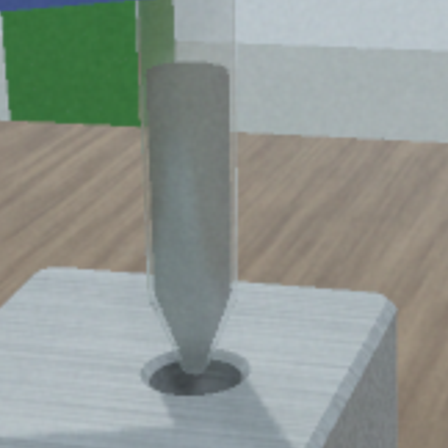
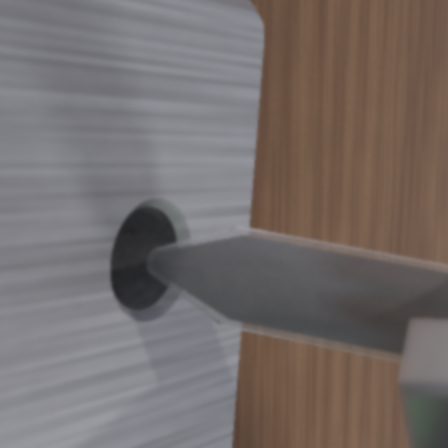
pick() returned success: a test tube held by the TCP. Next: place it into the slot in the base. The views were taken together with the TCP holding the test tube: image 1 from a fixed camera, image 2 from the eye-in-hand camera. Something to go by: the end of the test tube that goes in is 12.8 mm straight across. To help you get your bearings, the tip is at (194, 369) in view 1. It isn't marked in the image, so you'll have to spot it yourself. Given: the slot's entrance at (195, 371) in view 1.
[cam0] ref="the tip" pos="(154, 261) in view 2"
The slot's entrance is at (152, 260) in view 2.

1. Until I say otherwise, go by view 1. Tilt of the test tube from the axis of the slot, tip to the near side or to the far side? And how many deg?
0 degrees

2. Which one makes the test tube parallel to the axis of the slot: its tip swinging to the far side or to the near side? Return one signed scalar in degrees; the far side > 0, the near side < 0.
0

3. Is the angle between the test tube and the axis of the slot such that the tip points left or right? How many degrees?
left, 2 degrees

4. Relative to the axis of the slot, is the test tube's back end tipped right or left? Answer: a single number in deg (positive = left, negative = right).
-2

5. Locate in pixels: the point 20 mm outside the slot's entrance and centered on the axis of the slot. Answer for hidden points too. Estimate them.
(186, 241)

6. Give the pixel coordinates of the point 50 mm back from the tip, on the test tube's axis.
(186, 21)

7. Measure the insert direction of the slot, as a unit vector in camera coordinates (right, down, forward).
[0.04, 0.86, 0.51]

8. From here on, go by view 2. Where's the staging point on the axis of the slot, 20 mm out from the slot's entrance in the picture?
(291, 291)

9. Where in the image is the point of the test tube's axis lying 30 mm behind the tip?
(369, 303)

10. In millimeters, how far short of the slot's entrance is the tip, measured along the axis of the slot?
0.2 mm

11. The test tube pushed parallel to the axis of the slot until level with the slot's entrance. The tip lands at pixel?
(152, 261)

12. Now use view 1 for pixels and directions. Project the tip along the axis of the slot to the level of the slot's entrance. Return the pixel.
(195, 371)
